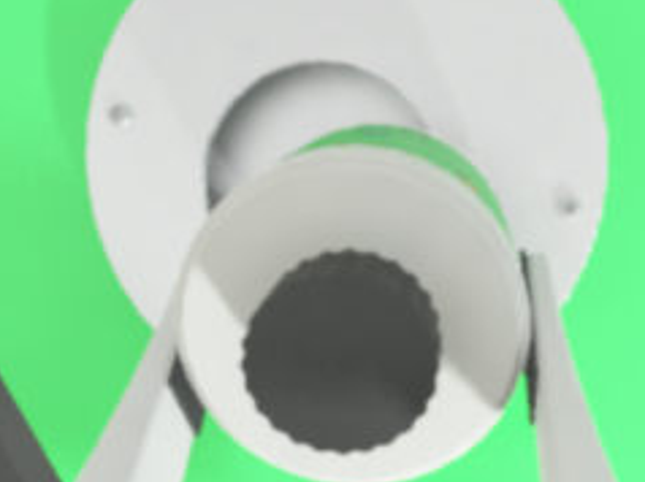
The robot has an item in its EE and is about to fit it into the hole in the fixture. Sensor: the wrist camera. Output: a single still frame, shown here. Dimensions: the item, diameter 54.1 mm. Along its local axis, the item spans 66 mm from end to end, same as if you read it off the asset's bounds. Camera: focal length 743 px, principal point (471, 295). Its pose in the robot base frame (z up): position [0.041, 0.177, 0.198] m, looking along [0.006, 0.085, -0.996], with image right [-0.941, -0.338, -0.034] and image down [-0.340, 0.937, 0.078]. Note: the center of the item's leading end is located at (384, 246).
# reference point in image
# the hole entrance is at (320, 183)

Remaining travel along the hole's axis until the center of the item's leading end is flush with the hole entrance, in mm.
Hard to tell from nearly end-on: roughly 4 to 23 mm. A look from the side would settle it.

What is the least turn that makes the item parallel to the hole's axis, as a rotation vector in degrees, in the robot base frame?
[12, 7, 0]

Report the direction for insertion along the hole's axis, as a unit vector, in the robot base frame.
[0.00, 0.00, -1.00]
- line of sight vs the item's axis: 15 deg
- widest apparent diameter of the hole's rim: 244 px
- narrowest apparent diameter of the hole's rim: 237 px

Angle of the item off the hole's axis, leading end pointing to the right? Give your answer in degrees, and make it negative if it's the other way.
-3
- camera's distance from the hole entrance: 17.6 cm
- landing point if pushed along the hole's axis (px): (389, 246)

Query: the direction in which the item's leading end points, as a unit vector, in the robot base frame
[0.13, -0.20, -0.97]

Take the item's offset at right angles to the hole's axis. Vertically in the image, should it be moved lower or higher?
Higher

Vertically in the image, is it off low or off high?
Low
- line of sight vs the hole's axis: 14 deg

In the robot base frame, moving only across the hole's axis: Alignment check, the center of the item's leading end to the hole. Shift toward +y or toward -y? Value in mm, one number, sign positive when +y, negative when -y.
-8.2

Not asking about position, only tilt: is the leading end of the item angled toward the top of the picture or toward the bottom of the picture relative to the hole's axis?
up

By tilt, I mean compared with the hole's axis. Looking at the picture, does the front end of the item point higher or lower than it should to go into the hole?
higher
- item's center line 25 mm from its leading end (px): (372, 279)
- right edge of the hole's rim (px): (440, 183)
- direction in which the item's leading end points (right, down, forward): [-0.02, -0.31, 0.95]
